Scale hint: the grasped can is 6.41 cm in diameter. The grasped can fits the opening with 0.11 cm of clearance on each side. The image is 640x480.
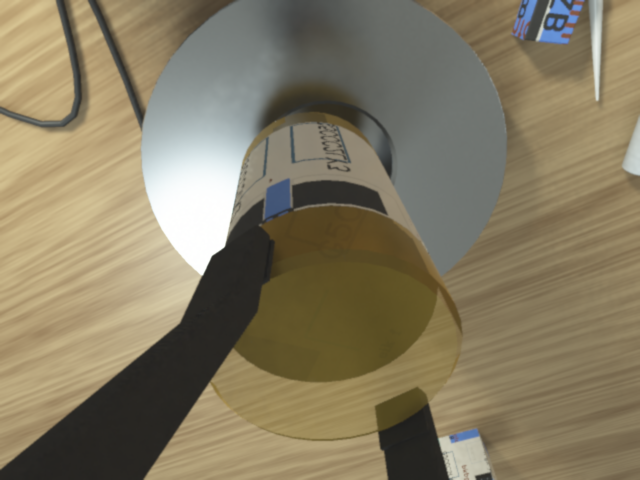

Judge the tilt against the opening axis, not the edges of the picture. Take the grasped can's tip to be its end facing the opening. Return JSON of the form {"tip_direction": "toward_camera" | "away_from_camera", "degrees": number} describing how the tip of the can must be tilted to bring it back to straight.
{"tip_direction": "toward_camera", "degrees": 3}
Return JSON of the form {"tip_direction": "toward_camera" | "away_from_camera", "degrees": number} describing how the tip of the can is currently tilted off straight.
{"tip_direction": "away_from_camera", "degrees": 3}
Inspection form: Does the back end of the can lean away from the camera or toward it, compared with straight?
The back end leans 3° toward the camera.
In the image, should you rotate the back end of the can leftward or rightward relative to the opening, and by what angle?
Leftward, 4°
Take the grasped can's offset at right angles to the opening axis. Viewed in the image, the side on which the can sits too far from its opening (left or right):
Left
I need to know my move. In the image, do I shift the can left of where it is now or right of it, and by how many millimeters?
Right of it, 7.5 mm
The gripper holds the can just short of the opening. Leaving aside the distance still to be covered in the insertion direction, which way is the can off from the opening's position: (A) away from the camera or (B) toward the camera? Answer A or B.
B
